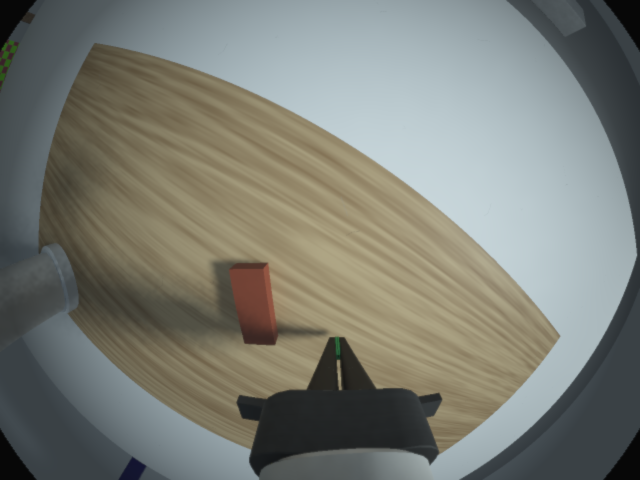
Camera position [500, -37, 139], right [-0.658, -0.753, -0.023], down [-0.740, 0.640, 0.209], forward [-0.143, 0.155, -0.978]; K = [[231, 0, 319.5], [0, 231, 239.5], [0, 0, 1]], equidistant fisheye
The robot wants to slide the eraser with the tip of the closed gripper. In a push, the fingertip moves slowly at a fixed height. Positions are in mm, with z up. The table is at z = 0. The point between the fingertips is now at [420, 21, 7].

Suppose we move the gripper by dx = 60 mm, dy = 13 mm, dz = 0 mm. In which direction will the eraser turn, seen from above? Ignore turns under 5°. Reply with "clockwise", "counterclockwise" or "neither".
counterclockwise

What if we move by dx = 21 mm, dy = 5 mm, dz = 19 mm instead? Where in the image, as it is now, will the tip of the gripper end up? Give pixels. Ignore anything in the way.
[309, 341]

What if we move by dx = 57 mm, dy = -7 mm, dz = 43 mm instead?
[272, 309]
